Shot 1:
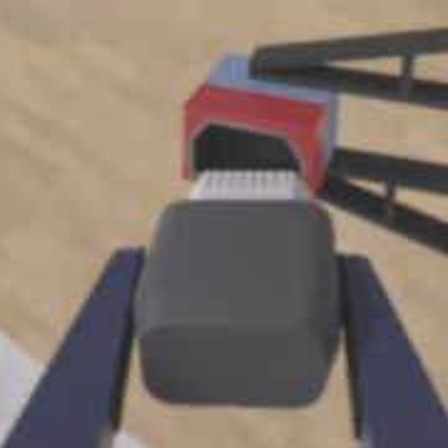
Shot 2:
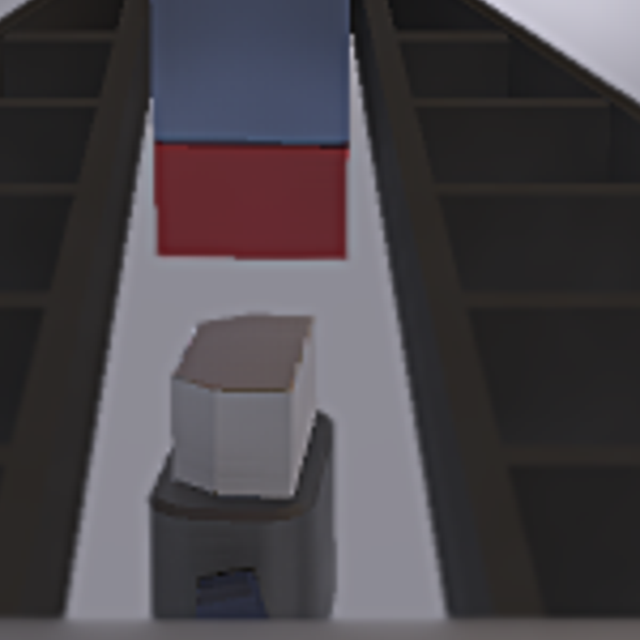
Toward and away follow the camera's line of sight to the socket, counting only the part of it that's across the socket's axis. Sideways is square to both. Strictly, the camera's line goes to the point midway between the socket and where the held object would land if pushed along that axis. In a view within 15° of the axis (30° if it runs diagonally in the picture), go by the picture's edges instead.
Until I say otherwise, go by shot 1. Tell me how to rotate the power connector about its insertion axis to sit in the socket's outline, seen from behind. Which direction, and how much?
Clockwise, 4 degrees

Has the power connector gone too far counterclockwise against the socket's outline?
Yes

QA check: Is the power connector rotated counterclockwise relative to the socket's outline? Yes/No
Yes

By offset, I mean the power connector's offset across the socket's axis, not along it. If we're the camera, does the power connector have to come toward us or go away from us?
away from us

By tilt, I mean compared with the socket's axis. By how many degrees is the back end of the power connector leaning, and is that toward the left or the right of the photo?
13°, toward the right.

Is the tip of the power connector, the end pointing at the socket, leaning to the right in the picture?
No

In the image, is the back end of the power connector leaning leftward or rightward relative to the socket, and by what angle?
Rightward, 13°

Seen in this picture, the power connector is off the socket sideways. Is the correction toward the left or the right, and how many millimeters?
Toward the left, 4.1 mm
